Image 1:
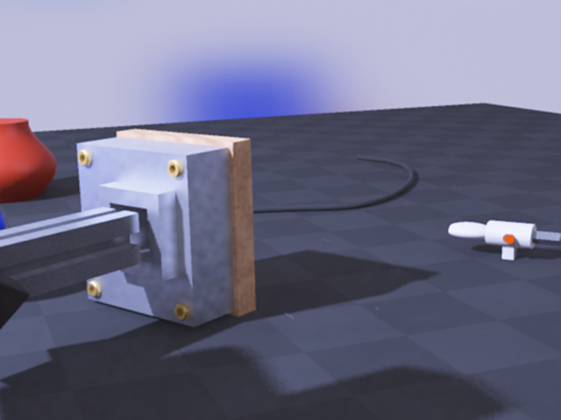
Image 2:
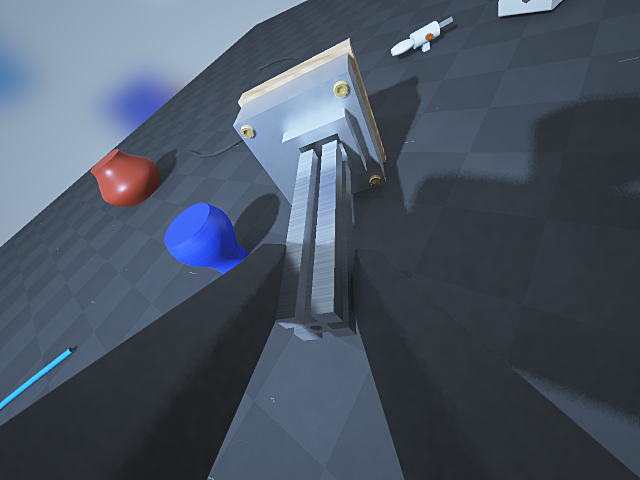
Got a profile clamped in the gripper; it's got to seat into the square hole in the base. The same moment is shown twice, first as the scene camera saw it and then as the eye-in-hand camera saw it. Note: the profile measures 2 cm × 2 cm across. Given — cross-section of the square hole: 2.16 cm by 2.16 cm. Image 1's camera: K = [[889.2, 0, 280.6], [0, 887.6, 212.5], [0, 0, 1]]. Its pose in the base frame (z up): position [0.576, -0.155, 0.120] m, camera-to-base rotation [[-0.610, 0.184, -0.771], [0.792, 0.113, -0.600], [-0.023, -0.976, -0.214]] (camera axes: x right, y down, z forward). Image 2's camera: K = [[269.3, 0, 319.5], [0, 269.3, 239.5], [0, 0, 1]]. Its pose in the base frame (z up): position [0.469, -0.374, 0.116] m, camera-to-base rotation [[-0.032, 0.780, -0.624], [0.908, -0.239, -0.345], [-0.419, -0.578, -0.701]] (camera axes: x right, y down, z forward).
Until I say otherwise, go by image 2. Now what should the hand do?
It's lined up and straight, so guide it straight in.
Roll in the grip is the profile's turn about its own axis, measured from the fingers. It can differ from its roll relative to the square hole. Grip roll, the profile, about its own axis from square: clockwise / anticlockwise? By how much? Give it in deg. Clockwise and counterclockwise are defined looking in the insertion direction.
anticlockwise, 26.6°
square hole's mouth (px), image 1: (129, 232)
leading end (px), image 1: (122, 235)
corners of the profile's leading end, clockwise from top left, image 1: (103, 207), (138, 212), (141, 263), (106, 256)
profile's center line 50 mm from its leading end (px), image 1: (12, 264)
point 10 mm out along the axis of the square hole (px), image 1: (110, 237)
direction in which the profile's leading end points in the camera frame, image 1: [0.62, -0.18, 0.76]
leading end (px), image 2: (325, 162)
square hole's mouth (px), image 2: (325, 157)
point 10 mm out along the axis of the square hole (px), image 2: (325, 169)
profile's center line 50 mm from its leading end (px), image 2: (321, 236)
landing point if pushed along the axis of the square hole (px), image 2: (326, 158)
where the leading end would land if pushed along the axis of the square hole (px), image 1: (129, 233)
